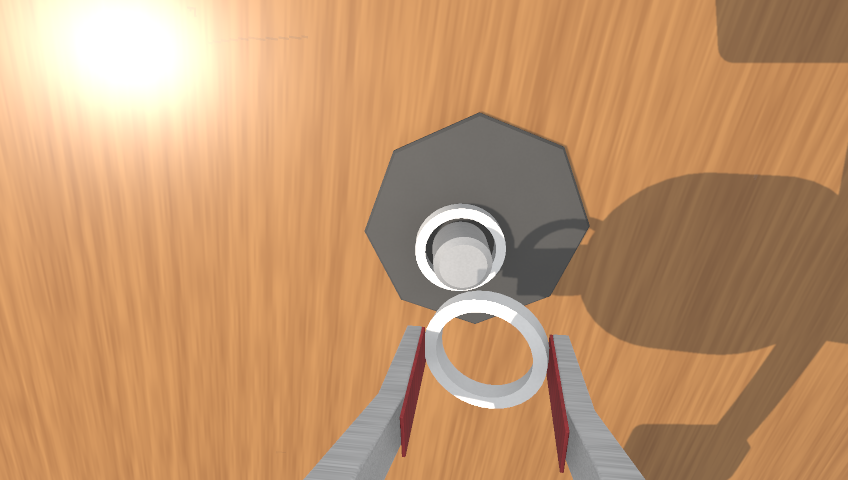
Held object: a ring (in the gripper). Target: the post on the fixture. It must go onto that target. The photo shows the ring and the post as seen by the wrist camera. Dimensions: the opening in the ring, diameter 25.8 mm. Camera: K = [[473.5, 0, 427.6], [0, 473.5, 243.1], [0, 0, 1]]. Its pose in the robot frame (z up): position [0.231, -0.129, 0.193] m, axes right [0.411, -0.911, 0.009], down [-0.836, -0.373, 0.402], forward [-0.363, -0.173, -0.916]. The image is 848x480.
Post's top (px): (463, 266)
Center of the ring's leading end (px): (487, 344)
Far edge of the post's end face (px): (467, 287)
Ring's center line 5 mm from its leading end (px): (483, 355)
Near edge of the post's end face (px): (459, 245)
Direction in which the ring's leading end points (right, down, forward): [0.32, -0.35, 0.88]
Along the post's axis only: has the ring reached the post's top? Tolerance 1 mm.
No
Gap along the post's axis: 37.1 mm
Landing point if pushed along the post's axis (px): (474, 280)
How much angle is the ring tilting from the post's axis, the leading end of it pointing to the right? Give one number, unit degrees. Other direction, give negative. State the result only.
18
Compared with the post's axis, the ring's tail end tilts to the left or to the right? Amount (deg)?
Left, 18 degrees
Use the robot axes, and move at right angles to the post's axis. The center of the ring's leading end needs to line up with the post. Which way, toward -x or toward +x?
+x
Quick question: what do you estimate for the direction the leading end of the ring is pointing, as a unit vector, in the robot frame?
[0.10, -0.31, -0.94]
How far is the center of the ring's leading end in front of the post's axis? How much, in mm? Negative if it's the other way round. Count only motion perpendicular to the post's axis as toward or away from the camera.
-6.0
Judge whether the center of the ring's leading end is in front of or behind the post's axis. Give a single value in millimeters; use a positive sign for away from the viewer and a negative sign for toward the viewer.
6.0
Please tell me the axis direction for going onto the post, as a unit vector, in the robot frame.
[0.00, 0.00, -1.00]
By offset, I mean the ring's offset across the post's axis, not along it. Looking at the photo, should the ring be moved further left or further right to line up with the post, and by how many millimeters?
Further left, 2.7 mm
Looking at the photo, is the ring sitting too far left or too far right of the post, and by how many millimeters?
Too far right, 2.7 mm
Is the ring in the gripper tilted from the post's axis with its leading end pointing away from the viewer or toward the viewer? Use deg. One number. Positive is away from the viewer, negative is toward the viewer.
6
